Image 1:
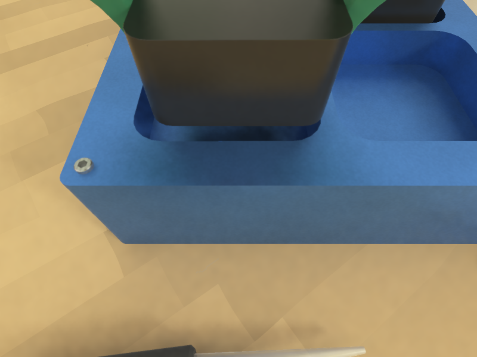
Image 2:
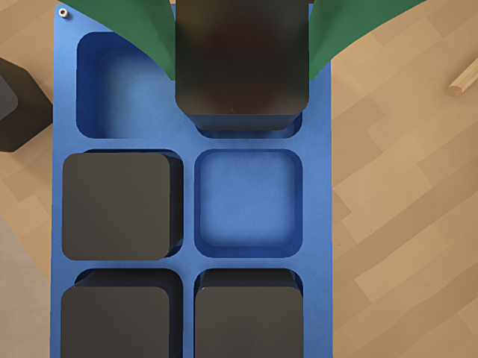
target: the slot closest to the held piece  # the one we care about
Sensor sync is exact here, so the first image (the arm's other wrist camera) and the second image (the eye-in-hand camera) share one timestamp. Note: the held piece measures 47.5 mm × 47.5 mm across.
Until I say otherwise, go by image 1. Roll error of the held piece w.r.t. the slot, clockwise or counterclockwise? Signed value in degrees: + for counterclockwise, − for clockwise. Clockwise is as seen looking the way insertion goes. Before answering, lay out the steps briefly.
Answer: Across its leading end, its midline runs from (162, 70) to (314, 70)
Matched to the slot, that would run from (162, 70) to (314, 70)
So it's rolled about 0°
Answer: 0

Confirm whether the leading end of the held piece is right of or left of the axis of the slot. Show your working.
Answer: Leading end at (238, 70), slot at (228, 77)
Gap along the axis ≈ 2.7 mm
Pushed straight in, it lands at (238, 77)
Its miss has a component of 9.8 px right
Scale that way ≈ 3.11 px/mm
Offset = 9.8 / 3.11 = 3.2 mm
Answer: right

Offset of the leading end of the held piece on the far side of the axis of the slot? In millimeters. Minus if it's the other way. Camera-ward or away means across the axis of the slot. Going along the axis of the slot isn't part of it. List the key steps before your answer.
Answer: Image 1: leading end at (238, 70), slot at (228, 77)
Image 2: leading end at (242, 81), slot at (248, 84)
Let g be the gap along the axis, d the offset away from image 1's camera, and s the offset to the right in image 1
s ≈ 3.1 mm
In image 1 it looks 1.9 mm out along the axis: 0.8 g + 0.61 d - 0.01 s = 1.9
In image 2 it looks 1.2 mm out along the axis: 0.43 g - 0.9 d - 0.08 s = 1.2
Solving: g = 2.7 mm, d = -0.3 mm
Answer: -0.3
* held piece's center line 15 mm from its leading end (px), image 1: (238, 21)
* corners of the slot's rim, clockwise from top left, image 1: (157, 30), (301, 30), (326, 141), (127, 141)
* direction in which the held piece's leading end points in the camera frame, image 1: [0.00, 0.54, 0.84]
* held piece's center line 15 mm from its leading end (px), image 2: (242, 63)
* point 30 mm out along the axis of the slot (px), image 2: (251, 42)
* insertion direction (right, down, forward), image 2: [0.00, 0.01, 1.00]
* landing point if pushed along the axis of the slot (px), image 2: (242, 84)

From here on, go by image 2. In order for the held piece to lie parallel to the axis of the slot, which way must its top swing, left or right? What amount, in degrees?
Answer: 0 degrees

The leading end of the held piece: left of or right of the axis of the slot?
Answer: left

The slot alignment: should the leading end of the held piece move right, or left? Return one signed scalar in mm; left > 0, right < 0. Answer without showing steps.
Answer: -3.2
